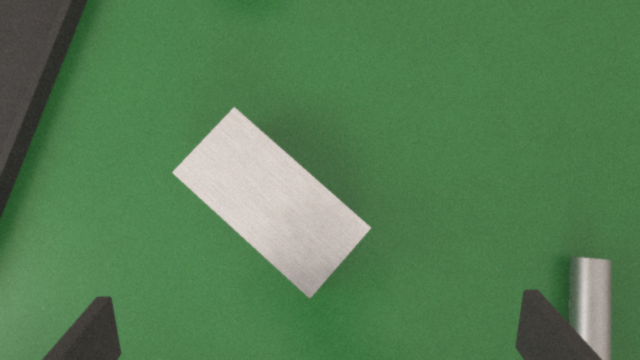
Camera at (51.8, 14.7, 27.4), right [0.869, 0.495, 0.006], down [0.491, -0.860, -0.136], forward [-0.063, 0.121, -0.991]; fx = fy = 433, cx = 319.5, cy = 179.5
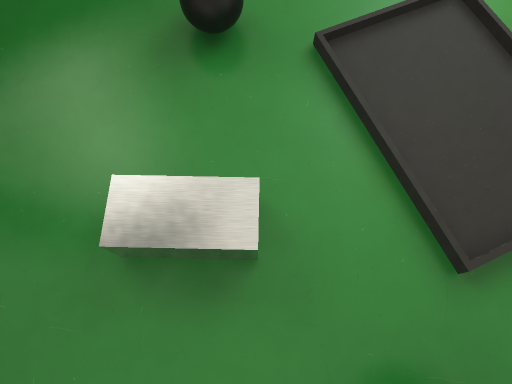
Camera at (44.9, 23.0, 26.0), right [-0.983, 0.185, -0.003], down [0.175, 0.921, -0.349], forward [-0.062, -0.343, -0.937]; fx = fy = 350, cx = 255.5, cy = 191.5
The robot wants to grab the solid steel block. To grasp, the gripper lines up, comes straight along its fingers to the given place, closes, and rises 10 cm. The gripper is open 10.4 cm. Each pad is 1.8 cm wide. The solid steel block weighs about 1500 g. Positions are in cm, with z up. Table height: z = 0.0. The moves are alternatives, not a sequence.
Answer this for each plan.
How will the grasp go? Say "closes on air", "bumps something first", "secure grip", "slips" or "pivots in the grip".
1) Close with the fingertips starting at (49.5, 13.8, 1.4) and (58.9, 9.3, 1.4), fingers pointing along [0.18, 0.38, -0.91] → bumps something first
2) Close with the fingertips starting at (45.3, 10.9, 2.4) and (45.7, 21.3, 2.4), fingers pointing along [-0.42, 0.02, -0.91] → pivots in the grip
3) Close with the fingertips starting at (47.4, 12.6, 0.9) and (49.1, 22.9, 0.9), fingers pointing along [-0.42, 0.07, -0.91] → secure grip
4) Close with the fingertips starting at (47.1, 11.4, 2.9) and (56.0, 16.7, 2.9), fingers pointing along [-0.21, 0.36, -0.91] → slips
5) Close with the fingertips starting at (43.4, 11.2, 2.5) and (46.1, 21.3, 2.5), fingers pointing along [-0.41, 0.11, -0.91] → pivots in the grip
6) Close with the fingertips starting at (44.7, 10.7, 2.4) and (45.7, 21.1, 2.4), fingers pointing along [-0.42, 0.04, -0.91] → pivots in the grip
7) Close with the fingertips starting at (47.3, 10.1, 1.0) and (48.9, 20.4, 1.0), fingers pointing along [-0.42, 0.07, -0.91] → secure grip
